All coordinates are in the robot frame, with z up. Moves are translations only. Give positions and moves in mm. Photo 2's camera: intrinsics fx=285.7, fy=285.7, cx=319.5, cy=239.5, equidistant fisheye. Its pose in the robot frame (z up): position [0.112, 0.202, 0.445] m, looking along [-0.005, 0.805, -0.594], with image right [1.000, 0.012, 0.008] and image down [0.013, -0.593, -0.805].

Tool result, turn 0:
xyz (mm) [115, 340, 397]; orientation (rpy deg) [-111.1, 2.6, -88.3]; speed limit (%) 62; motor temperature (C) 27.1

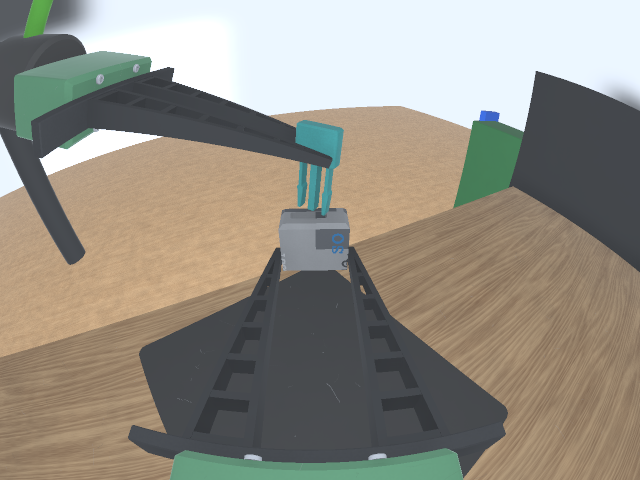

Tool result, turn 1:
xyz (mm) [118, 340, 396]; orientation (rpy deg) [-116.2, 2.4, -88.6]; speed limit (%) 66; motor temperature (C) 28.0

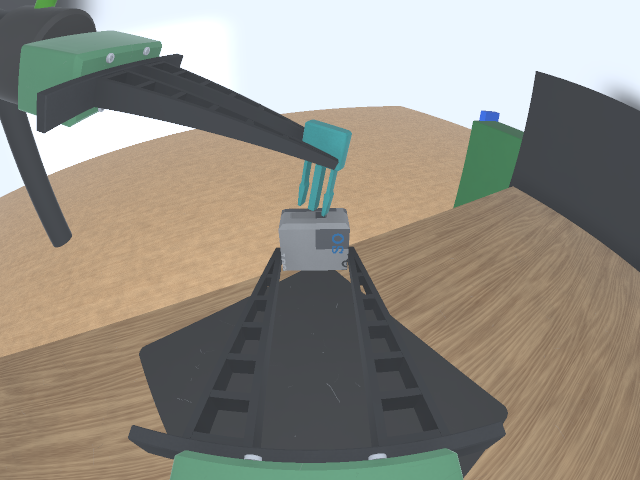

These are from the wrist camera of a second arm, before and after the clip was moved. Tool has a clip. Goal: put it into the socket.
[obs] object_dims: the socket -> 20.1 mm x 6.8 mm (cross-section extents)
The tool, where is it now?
[118, 340, 396]
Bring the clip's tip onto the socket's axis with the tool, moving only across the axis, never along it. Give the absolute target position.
[116, 336, 396]
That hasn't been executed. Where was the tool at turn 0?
[115, 340, 397]
